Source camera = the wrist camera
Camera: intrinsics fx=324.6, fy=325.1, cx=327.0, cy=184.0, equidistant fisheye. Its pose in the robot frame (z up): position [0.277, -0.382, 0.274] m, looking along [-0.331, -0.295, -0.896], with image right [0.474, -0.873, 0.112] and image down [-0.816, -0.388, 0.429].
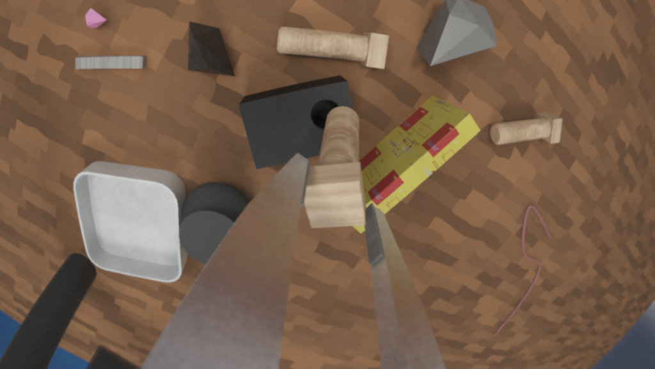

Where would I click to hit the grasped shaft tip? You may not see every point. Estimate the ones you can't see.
(342, 119)

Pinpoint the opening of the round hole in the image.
(326, 114)

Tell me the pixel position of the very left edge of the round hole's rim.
(311, 115)

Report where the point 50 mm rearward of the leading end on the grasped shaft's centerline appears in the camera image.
(338, 163)

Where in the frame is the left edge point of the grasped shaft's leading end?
(329, 118)

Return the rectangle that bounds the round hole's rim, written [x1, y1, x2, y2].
[311, 100, 340, 128]

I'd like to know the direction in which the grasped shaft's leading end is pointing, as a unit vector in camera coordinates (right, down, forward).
[0.09, -0.63, 0.77]

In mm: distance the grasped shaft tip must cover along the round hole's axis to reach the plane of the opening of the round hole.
Can't tell exactly from nearly end-on: about 25 to 50 mm. A side view would settle it.

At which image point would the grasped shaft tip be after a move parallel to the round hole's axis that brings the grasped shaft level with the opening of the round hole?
(336, 109)

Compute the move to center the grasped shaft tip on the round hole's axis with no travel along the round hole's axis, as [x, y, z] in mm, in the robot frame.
[-7.0, 5.0, 0.0]

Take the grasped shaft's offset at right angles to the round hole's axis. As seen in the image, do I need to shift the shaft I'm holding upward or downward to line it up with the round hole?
downward

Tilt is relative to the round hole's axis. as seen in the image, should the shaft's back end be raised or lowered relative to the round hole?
it should be raised.

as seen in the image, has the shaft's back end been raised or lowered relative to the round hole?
it's been lowered.

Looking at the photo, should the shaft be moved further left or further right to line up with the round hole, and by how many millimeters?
Further left, 7.7 mm

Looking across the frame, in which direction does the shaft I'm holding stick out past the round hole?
To the right.

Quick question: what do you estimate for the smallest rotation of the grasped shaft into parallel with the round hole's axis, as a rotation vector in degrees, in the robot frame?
[3, 18, 0]

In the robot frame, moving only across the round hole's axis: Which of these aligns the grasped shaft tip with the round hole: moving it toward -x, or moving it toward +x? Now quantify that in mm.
-x, 7.0 mm

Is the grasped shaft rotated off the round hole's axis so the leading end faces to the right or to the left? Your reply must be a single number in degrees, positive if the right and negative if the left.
11.3

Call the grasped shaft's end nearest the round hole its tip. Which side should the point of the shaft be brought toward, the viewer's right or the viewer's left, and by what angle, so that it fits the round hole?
The viewer's left, 11.3°
